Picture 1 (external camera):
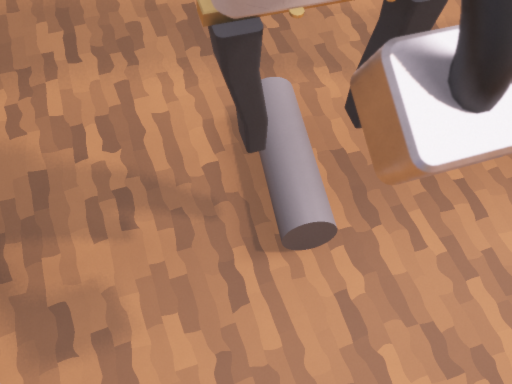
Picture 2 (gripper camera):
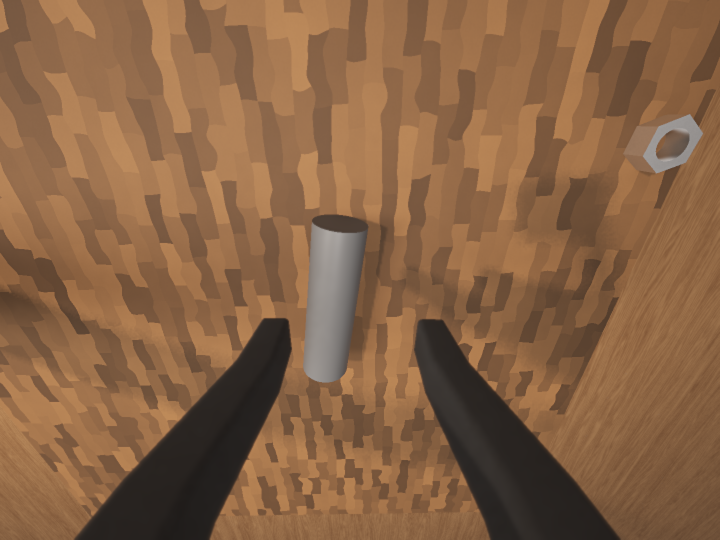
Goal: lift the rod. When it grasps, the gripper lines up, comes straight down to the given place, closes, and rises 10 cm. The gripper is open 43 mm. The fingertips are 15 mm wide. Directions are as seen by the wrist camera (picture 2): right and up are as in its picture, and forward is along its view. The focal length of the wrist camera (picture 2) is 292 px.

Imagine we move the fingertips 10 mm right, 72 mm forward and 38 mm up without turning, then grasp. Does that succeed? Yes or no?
No
